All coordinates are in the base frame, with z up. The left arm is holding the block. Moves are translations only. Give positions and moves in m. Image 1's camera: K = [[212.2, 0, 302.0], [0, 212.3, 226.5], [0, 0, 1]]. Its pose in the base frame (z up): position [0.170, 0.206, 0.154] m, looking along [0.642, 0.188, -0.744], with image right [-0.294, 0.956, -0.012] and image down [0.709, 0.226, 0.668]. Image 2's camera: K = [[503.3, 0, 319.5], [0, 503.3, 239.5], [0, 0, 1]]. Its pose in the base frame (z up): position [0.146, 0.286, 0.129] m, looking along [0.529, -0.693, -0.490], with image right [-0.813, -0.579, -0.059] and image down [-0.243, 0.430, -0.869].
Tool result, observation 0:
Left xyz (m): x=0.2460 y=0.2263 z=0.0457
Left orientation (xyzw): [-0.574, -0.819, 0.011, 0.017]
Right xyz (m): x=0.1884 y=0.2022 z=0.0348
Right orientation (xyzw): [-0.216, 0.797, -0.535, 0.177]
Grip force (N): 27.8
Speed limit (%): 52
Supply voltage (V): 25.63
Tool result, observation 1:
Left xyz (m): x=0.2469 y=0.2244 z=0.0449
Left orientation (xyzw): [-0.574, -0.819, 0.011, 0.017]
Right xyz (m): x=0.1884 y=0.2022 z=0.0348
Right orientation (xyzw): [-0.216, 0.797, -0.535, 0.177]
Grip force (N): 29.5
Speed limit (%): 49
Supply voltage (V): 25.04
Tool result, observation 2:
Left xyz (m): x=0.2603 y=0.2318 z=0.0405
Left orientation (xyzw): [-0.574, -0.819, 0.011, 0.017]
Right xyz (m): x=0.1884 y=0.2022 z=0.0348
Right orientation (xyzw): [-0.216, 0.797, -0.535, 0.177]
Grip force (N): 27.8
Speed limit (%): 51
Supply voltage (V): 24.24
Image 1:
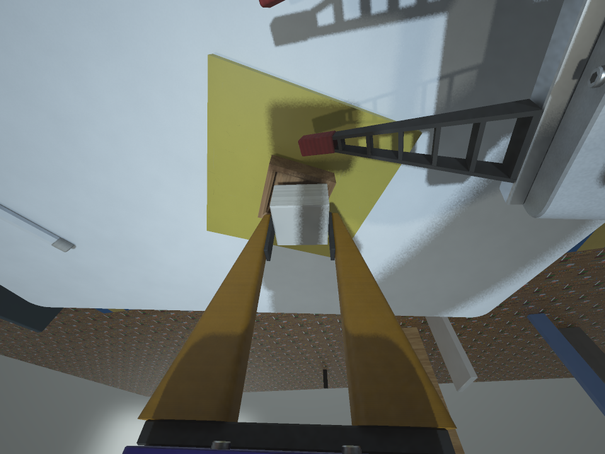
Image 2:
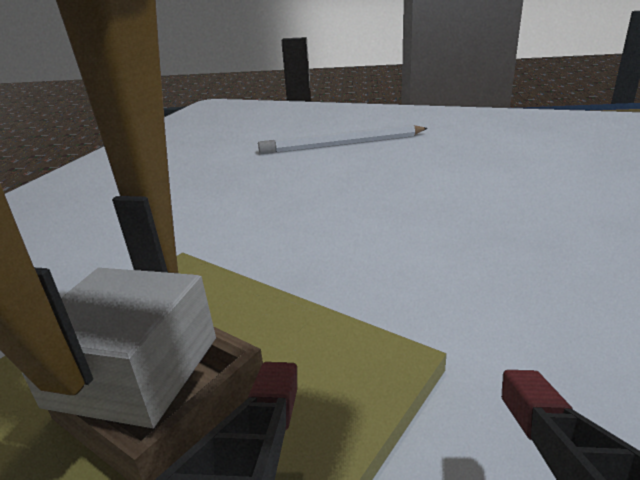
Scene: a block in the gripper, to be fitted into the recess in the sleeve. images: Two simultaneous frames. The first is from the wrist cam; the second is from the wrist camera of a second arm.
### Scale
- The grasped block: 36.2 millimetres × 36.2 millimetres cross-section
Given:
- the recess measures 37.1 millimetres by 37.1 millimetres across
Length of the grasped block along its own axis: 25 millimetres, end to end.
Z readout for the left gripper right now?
0.0405

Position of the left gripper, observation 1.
x=0.2469 y=0.2244 z=0.0449
